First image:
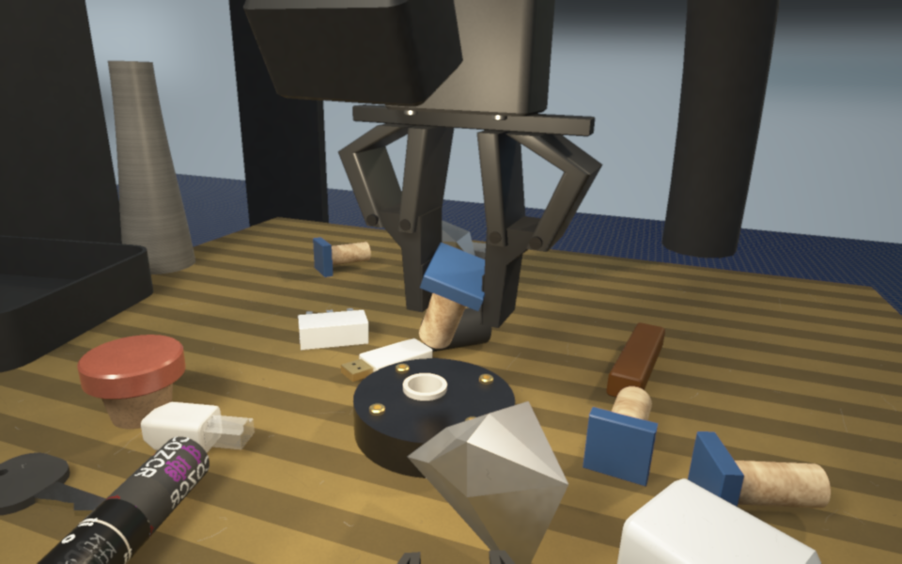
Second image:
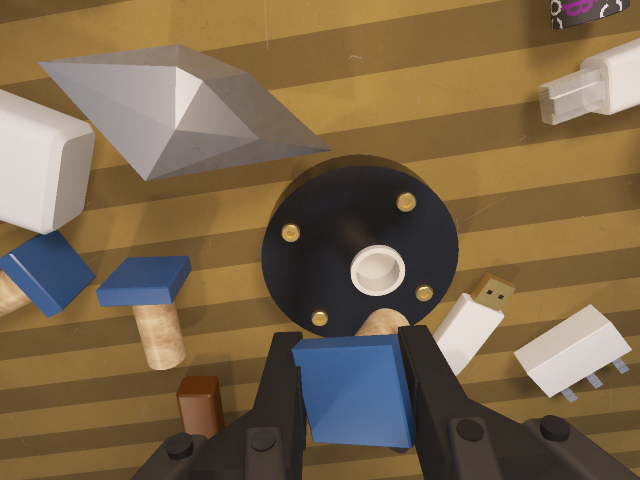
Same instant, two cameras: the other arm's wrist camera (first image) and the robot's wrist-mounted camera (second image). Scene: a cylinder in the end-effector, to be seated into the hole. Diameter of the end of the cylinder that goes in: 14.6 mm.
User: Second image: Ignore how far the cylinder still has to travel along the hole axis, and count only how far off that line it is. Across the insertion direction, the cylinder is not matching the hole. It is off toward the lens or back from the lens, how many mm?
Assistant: Back from the lens, 10.4 mm.
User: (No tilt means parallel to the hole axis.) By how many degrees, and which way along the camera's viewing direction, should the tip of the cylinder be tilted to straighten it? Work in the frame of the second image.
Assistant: 19° toward the camera
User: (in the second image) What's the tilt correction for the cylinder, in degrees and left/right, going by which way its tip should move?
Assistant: 18° left
